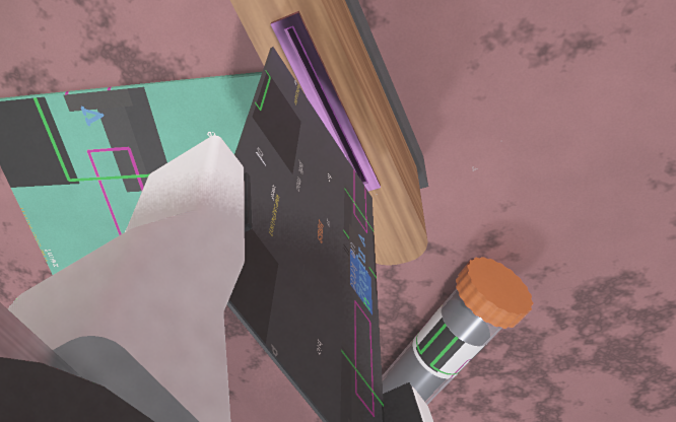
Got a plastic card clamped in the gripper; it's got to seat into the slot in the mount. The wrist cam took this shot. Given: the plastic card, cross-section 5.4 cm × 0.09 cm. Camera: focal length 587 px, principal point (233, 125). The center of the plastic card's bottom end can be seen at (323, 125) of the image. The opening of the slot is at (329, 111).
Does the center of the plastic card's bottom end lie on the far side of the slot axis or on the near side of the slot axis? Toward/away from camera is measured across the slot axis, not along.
Far side

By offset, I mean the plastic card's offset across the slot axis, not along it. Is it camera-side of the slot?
No.

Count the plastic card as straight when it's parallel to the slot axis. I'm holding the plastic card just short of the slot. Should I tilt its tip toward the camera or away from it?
Toward the camera.

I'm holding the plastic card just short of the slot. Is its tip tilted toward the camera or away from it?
Away from the camera.

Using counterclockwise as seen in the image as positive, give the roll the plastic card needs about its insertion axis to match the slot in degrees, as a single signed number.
-8

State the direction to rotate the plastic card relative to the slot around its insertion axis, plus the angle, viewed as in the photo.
clockwise, 8°

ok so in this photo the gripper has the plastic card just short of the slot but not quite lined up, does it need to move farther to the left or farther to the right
farther to the right

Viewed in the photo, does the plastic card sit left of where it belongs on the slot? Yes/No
Yes
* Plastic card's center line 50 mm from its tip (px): (314, 240)
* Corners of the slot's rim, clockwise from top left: (288, 32), (293, 30), (365, 180), (360, 181)
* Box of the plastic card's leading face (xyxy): [273, 50, 369, 194]
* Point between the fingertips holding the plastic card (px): (302, 305)
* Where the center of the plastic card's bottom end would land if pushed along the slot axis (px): (324, 113)
